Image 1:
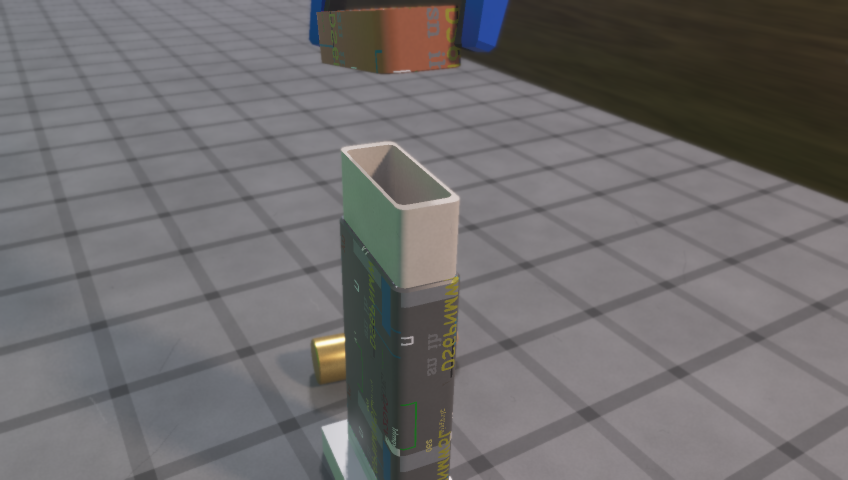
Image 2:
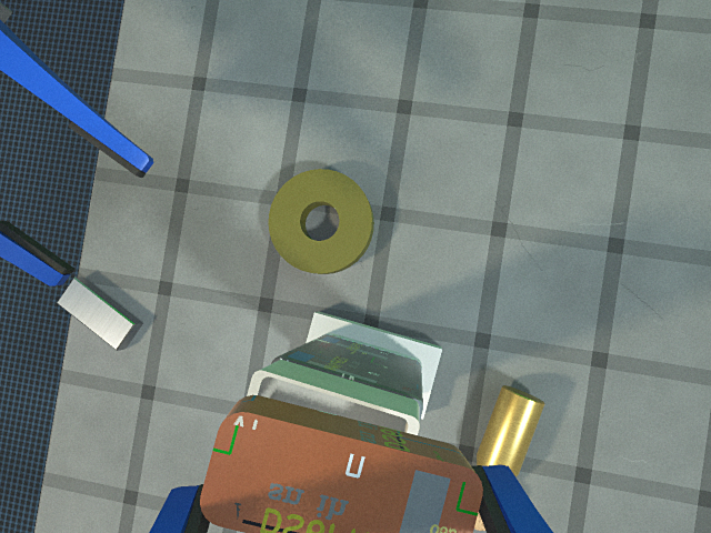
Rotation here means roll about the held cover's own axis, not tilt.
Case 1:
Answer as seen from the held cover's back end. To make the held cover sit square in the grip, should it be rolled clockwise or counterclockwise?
counterclockwise
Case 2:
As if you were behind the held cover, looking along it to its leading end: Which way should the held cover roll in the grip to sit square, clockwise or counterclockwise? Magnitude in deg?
18 degrees counterclockwise
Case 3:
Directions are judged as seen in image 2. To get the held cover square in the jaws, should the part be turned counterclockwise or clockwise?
counterclockwise
